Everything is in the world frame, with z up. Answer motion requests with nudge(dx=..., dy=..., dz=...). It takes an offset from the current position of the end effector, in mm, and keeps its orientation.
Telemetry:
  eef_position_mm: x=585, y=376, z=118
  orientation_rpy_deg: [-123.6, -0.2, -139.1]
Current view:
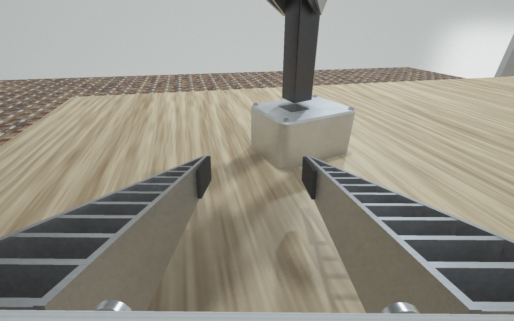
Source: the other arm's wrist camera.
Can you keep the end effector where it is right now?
nudge(dx=0, dy=0, dz=0)
